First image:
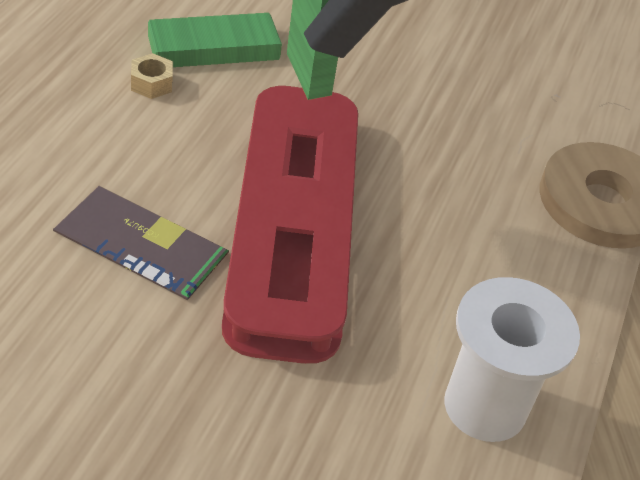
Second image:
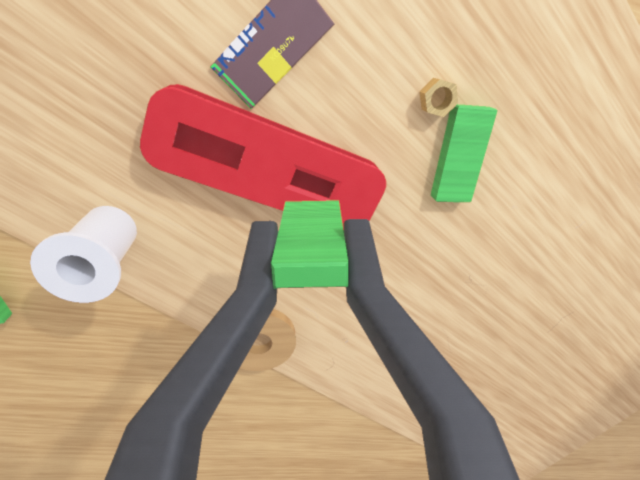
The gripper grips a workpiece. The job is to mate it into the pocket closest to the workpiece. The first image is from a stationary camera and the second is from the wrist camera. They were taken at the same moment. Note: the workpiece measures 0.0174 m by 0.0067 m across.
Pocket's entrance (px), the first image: (303, 153)
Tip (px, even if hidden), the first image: (308, 75)
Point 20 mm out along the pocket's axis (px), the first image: (311, 100)
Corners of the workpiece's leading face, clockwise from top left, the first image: (289, 56), (308, 53), (328, 95), (309, 99)
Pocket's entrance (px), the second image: (313, 184)
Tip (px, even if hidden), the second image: (312, 209)
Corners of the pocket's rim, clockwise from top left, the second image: (296, 169), (336, 184), (329, 199), (289, 185)
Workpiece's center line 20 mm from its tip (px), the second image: (311, 235)
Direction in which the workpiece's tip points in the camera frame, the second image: [-0.01, -0.42, 0.91]
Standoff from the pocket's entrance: 0.0321 m
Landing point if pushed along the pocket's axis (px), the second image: (304, 177)
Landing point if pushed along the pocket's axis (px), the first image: (296, 163)
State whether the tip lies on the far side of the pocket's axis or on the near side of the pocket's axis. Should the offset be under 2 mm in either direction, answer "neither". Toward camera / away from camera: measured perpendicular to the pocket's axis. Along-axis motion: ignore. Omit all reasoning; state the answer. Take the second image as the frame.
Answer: Near side
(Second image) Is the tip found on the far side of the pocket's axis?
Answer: No
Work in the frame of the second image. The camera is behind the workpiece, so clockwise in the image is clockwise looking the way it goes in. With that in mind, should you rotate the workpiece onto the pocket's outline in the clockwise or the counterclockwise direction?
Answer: Rotate it in the clockwise direction.
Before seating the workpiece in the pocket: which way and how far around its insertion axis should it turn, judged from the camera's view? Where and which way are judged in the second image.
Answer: clockwise 24.1°
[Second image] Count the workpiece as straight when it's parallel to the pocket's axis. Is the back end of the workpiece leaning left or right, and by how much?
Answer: Left, 5.8°
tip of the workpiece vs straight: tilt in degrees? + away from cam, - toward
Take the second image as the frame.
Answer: +4.4°
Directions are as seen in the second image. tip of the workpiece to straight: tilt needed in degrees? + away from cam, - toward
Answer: -4.4°
